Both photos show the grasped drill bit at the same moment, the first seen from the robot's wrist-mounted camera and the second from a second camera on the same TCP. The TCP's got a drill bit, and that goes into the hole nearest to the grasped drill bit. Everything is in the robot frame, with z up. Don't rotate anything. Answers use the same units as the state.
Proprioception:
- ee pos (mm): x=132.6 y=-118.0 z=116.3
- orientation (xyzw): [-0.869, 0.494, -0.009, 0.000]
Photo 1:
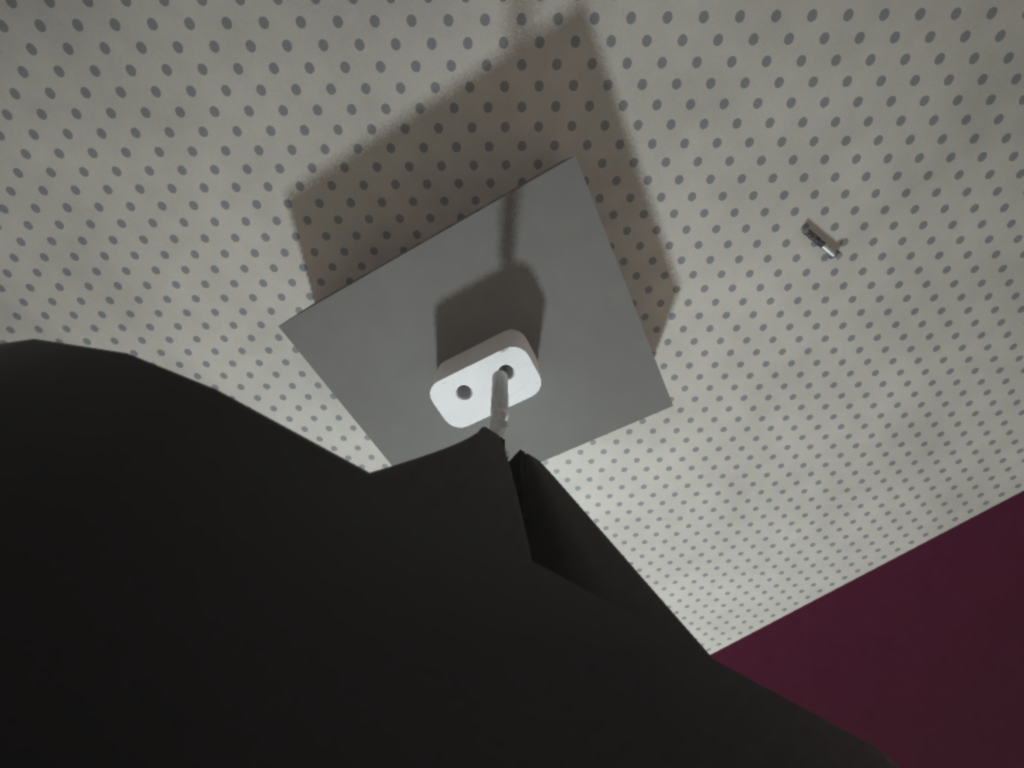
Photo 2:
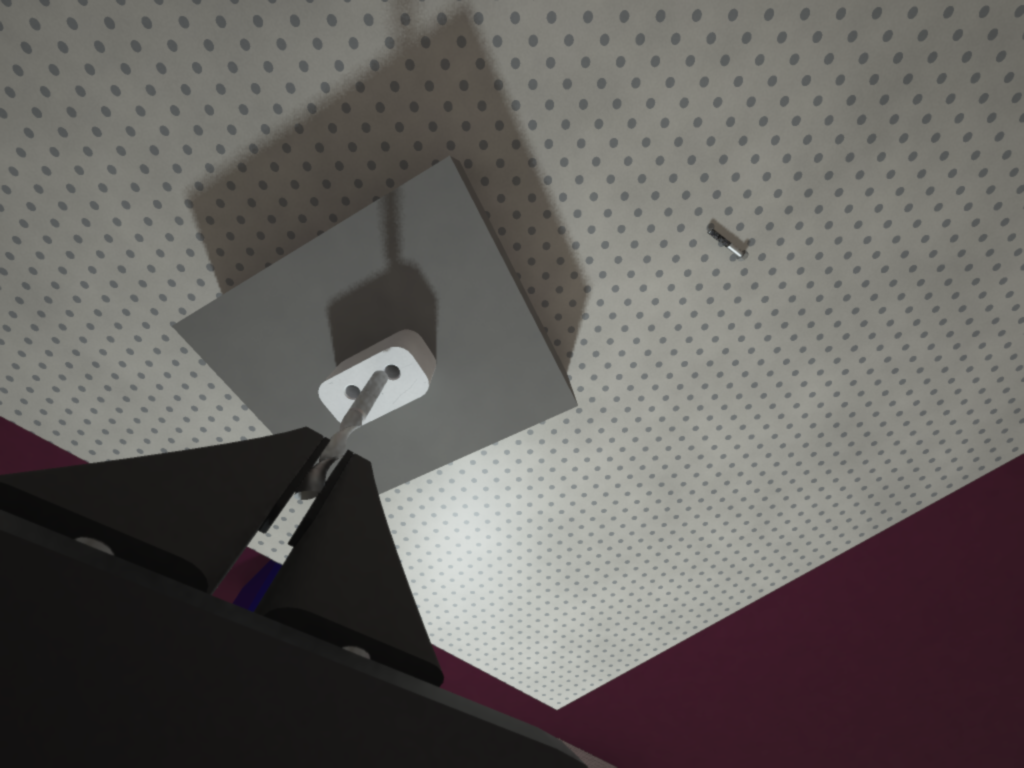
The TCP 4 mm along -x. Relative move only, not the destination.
x=-4.0 y=0.0 z=0.0
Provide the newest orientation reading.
[-0.869, 0.494, -0.009, 0.000]
